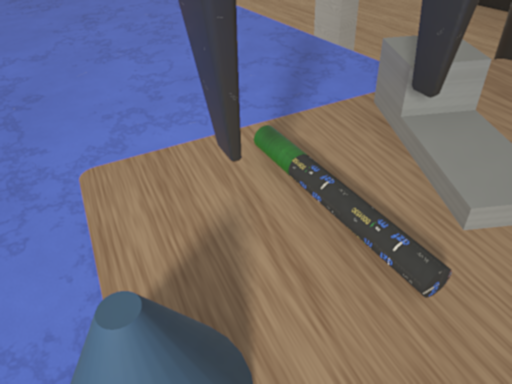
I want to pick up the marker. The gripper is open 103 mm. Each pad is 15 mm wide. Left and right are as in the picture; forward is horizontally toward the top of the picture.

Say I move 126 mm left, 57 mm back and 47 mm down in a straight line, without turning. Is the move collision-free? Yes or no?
Yes
